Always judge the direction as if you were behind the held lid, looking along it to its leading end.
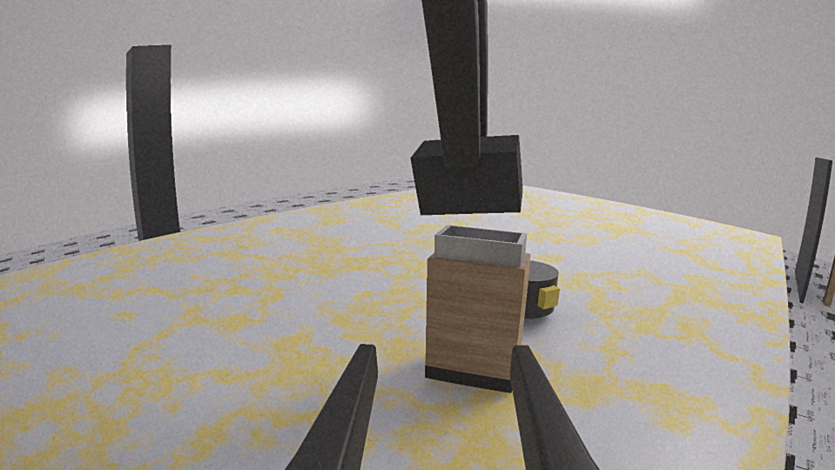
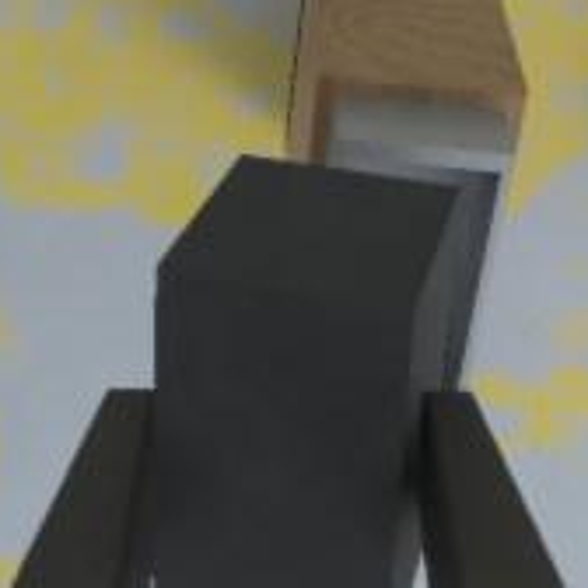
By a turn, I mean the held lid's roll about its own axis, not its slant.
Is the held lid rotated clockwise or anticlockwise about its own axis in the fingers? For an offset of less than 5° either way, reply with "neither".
neither
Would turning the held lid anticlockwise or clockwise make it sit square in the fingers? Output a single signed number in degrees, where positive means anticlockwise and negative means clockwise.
2
